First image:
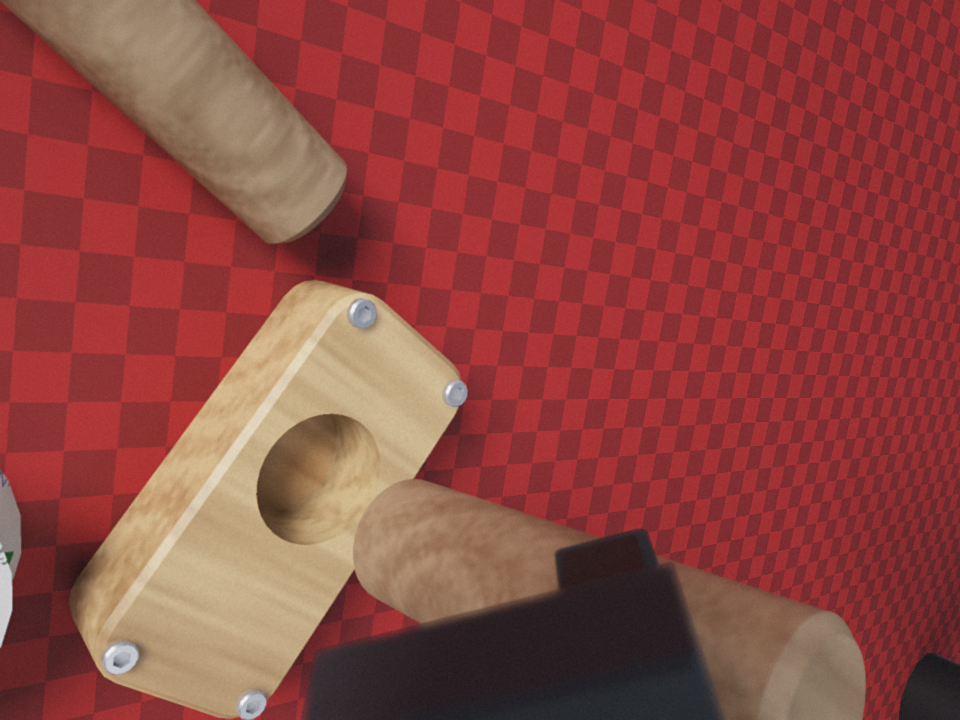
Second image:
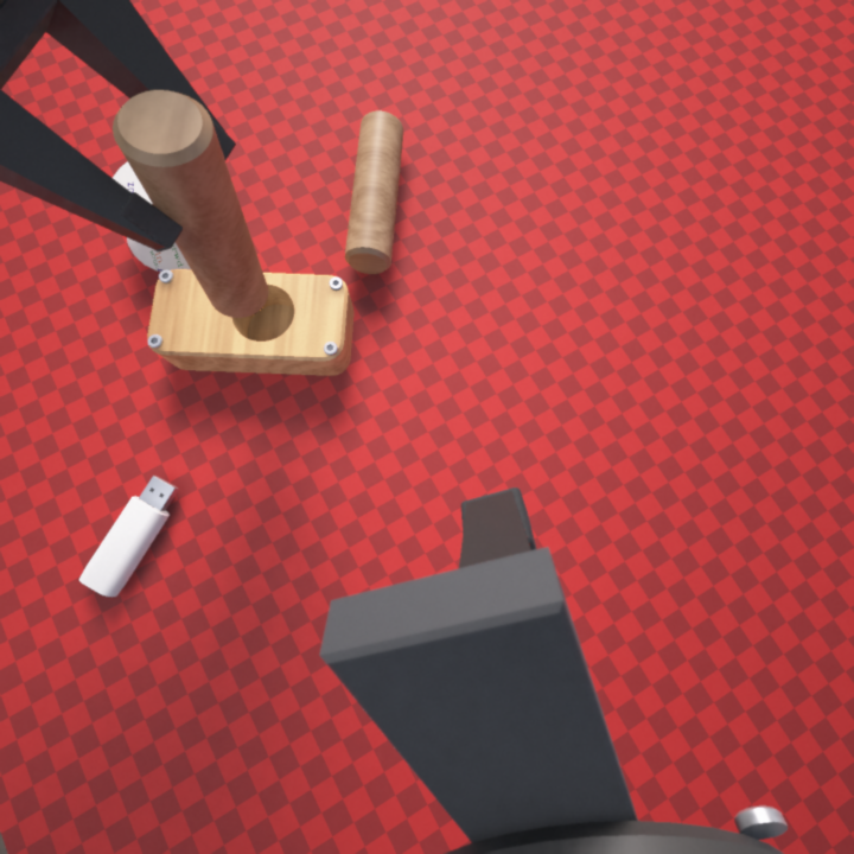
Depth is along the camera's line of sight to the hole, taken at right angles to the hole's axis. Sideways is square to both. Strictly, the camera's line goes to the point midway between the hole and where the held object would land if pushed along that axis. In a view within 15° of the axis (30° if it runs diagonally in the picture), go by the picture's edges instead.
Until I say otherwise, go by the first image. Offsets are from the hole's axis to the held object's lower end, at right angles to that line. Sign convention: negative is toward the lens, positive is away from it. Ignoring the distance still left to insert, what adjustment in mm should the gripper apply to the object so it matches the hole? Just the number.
-5
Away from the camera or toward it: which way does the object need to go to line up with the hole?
toward
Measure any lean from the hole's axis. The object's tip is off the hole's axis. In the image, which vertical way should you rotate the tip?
Up
